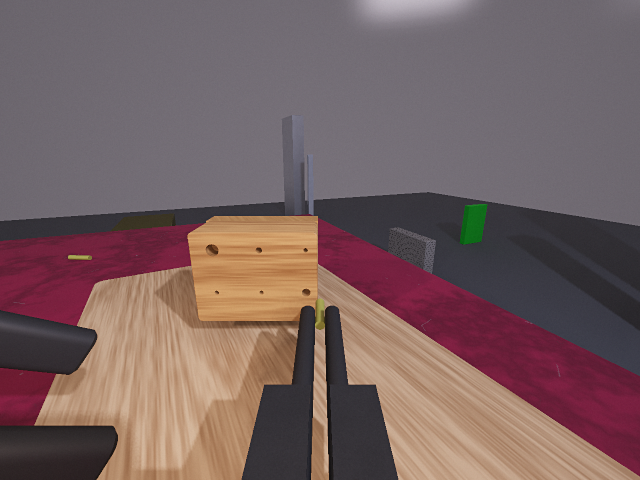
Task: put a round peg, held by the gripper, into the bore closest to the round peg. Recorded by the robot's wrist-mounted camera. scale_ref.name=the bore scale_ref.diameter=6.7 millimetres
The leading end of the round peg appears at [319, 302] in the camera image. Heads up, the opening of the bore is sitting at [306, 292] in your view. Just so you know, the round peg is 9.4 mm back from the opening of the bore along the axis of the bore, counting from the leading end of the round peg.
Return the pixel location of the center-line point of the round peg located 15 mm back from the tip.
[319, 313]

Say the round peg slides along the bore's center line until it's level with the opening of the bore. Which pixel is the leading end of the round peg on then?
[319, 296]

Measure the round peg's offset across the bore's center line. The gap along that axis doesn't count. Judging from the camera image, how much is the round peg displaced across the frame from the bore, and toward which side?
10.7 mm toward the right

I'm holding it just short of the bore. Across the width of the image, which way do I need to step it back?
To the left.

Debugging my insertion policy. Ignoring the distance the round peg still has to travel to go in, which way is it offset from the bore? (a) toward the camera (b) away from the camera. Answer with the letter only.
b

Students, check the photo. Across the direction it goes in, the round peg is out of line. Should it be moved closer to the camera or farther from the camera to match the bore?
Closer

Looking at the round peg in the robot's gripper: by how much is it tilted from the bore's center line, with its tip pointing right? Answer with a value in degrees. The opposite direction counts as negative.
0
